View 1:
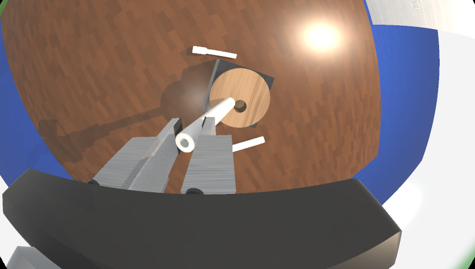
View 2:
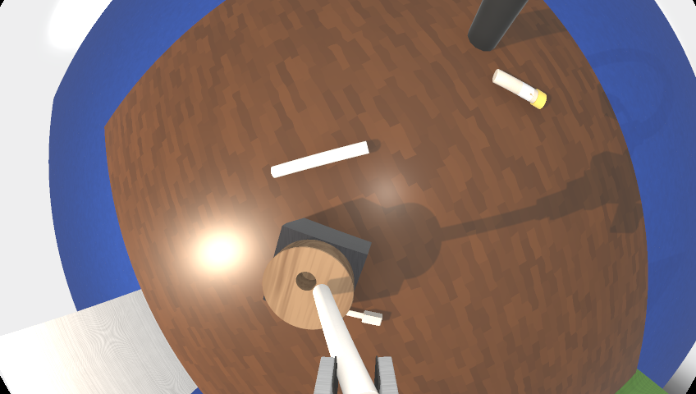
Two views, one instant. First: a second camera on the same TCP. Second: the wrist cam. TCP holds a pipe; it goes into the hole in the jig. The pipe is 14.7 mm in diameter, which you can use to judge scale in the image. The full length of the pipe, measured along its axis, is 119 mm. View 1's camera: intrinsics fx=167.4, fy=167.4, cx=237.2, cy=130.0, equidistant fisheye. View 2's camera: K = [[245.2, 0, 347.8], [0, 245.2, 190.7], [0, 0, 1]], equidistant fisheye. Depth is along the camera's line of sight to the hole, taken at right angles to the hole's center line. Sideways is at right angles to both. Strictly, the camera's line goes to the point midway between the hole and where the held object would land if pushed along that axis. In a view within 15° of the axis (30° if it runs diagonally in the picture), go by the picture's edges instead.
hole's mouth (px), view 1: (239, 106)
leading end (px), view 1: (229, 102)
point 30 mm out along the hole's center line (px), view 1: (241, 112)
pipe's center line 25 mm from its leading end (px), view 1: (224, 107)
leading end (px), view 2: (321, 291)
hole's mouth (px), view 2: (306, 281)
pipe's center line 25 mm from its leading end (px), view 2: (326, 305)
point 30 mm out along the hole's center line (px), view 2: (298, 296)
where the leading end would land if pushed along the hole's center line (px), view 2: (322, 288)
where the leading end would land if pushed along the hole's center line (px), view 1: (229, 101)
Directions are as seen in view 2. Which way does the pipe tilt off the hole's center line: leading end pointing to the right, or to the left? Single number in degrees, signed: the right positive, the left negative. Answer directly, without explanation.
-14.8
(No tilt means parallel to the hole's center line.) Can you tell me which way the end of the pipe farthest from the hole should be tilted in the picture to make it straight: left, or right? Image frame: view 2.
Left
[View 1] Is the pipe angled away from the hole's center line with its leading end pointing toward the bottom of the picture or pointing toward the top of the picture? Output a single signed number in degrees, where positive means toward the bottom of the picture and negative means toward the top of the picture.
0.6
